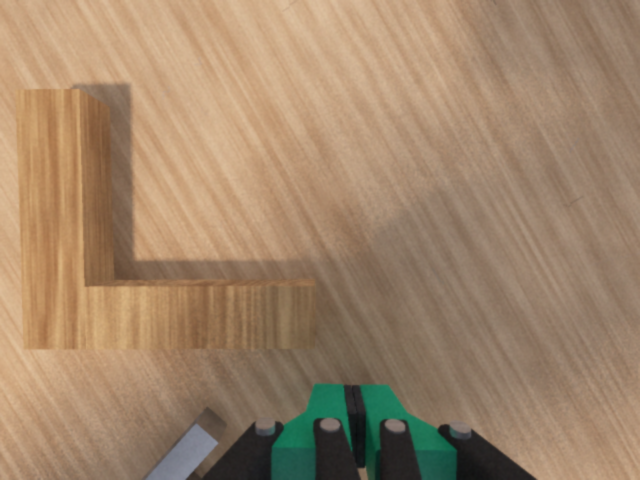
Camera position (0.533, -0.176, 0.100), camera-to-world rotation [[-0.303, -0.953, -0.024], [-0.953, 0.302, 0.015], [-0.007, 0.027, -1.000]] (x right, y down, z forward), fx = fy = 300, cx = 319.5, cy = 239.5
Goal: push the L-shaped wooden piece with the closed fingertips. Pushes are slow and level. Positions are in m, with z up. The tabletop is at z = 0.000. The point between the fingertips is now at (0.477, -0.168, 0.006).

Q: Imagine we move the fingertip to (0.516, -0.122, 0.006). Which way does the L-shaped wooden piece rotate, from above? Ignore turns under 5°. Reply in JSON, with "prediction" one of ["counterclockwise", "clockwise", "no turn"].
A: {"prediction": "no turn"}

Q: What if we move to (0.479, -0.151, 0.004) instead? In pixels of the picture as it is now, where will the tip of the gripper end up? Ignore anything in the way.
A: (300, 412)

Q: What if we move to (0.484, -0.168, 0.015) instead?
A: (347, 406)

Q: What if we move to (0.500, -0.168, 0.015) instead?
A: (329, 350)
